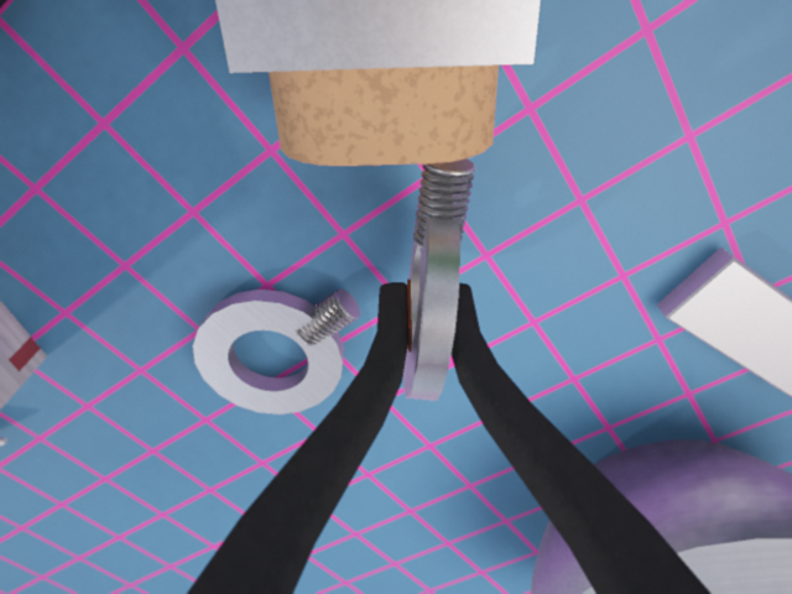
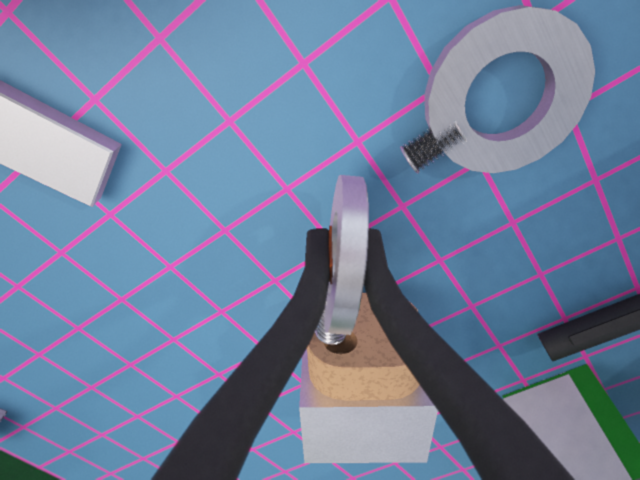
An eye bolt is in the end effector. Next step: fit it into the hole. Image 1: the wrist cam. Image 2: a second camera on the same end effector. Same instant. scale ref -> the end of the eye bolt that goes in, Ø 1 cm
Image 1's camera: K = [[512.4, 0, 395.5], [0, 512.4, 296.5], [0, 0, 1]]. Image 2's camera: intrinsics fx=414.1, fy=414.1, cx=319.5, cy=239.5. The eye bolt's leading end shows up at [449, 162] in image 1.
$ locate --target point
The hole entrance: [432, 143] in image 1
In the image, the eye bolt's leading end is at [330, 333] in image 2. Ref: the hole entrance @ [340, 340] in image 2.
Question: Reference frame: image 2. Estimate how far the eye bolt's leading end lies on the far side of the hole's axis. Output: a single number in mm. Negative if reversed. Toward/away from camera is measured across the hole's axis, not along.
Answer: 0.0
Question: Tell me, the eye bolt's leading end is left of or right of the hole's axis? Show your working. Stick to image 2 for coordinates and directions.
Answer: Leading end at [330, 333], hole at [340, 340]
Gap along the axis ≈ 3.5 mm
Pushed straight in, it lands at [330, 340]
Its miss has a component of 9.8 px left
Scale that way ≈ 3.16 px/mm
Offset = 9.8 / 3.16 = 3.1 mm
Final answer: Left
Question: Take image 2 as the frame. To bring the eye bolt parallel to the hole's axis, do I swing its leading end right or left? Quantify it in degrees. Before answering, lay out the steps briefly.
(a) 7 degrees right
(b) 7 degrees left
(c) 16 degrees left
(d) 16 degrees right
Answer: Leading end at [330, 333]
50 mm back along its center line: [353, 190]
If it were straight, that would be at [327, 188]
The difference has a component of 26.3 px right
At about 4.07 px/mm, that's 26.3 / 4.07 = 6.5 mm
Its tail end leans asin(6.5 / 50) = 7° that way, so its leading end points left
Final answer: a
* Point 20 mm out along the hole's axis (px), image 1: [431, 243]
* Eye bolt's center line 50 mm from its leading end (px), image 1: [416, 367]
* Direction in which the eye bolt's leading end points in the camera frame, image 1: [0.10, -0.83, -0.55]
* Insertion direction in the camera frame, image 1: [-0.03, -0.83, -0.55]
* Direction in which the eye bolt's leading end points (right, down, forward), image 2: [-0.10, 0.83, 0.55]
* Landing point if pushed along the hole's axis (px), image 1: [450, 143]
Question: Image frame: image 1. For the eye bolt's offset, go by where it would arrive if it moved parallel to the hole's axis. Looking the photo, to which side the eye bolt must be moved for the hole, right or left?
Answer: Left
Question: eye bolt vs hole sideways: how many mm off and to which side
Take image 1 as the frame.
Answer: 3.1 mm, right
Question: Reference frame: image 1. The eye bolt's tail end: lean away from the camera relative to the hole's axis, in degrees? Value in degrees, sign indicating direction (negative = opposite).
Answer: -1
